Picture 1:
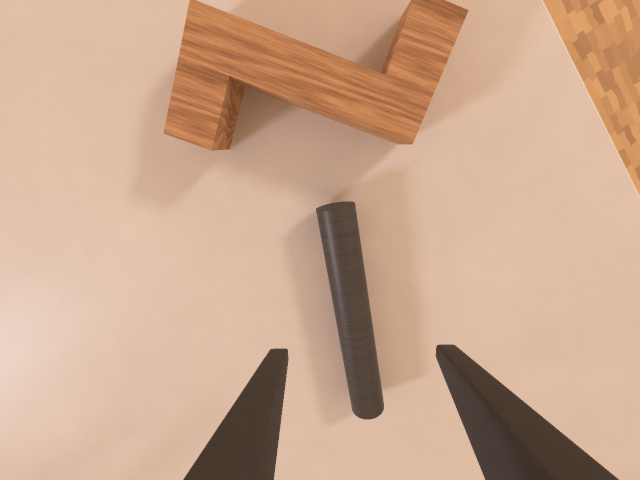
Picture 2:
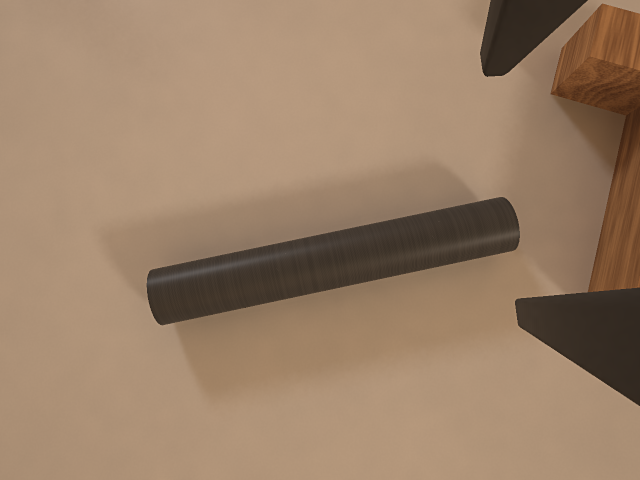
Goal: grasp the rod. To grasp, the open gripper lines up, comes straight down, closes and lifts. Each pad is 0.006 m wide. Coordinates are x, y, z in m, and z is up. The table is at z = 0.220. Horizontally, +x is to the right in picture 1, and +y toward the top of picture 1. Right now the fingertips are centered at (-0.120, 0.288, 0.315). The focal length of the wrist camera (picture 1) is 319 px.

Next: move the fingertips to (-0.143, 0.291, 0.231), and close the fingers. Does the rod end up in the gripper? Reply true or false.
false
